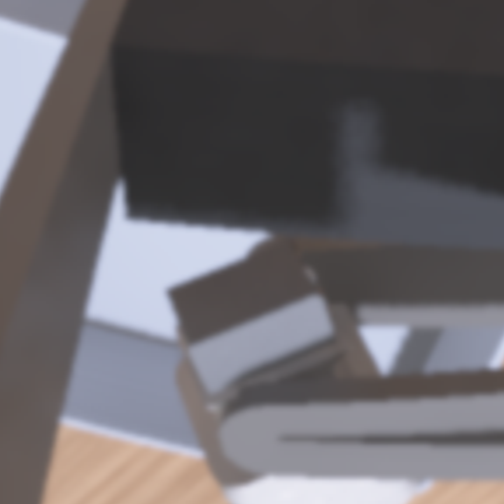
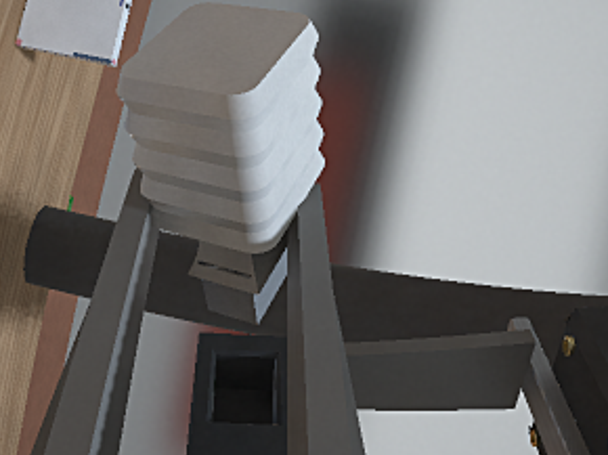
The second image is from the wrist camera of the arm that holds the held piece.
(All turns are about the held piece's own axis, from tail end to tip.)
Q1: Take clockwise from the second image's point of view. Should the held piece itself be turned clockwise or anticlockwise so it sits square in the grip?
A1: Anticlockwise
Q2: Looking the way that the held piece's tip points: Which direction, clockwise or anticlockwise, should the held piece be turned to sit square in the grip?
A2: Anticlockwise
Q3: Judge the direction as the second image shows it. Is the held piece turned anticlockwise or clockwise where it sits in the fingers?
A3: Clockwise
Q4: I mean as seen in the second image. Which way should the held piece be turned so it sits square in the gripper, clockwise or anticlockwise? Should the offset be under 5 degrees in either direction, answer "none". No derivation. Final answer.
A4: Anticlockwise
